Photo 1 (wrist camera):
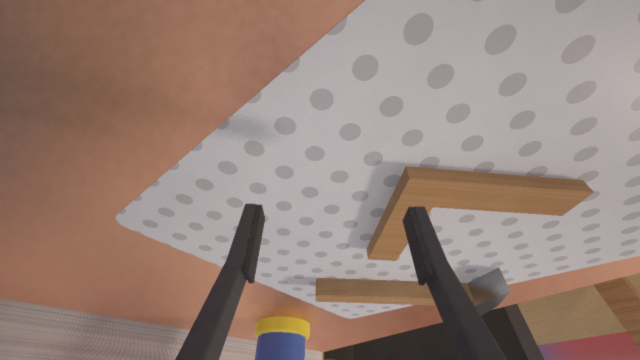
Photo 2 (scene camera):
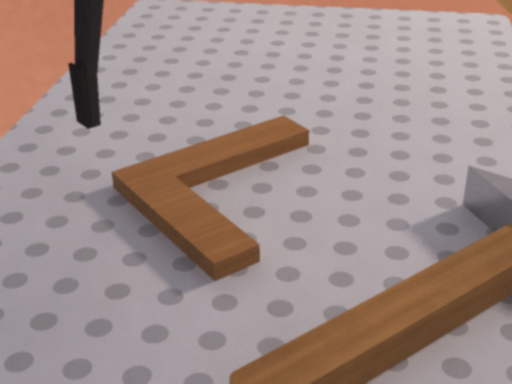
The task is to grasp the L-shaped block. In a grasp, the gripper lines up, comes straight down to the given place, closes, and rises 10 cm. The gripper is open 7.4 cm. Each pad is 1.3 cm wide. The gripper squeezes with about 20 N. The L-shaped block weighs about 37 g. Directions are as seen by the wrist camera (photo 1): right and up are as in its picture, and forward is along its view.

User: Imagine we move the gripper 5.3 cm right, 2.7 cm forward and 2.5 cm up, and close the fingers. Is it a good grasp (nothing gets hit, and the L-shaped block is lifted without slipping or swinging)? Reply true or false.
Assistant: false
